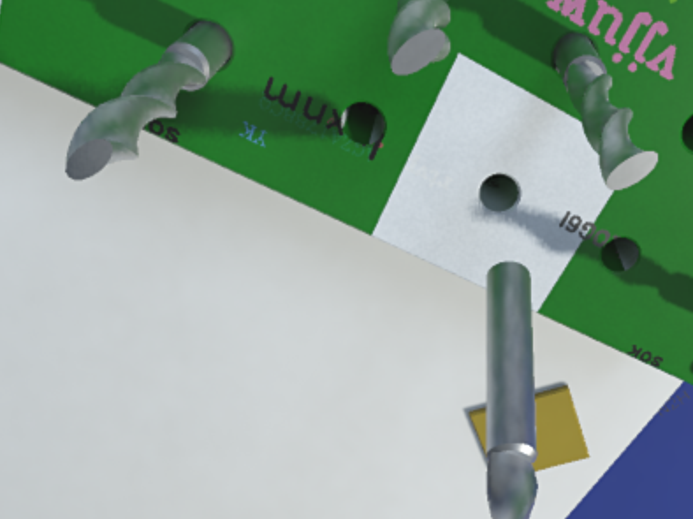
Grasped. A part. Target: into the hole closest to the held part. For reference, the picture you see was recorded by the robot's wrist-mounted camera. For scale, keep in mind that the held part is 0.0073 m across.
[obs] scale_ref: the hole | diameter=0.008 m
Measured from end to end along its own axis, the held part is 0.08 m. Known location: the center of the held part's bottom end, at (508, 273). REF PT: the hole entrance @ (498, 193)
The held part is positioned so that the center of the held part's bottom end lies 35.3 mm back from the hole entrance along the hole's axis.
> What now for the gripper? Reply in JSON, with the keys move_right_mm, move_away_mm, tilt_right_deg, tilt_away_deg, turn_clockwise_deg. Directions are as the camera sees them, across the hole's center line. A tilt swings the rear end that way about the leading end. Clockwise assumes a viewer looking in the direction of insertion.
{"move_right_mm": 0.0, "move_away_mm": -0.1, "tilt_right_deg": 4, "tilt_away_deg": -21, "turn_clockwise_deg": 0}

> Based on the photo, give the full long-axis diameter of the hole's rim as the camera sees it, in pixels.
40 px

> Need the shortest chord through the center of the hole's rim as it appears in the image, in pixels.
38 px

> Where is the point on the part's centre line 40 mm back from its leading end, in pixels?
(511, 486)

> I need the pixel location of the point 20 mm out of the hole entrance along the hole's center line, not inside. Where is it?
(503, 234)

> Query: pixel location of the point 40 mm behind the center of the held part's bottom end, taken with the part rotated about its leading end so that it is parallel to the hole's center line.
(525, 414)

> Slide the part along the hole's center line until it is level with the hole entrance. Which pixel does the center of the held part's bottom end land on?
(498, 194)
